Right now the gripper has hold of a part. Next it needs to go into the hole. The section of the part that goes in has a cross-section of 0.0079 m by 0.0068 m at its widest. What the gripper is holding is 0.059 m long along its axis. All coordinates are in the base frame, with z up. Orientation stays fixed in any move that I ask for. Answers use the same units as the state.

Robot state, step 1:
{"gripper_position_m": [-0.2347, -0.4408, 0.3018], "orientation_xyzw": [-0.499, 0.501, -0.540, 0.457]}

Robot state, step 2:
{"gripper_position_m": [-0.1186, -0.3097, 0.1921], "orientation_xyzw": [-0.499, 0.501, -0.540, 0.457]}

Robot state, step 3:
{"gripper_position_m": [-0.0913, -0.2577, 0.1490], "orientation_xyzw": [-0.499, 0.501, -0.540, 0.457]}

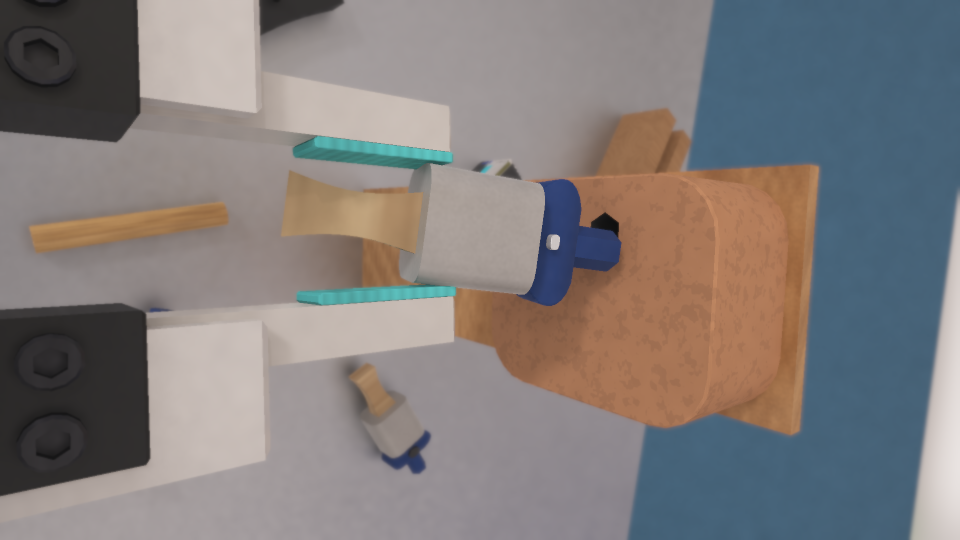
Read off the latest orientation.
[-0.499, 0.501, -0.540, 0.457]
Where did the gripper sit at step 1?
[-0.2347, -0.4408, 0.3018]
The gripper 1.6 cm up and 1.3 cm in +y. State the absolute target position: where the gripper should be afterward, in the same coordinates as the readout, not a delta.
[-0.0913, -0.2447, 0.1650]
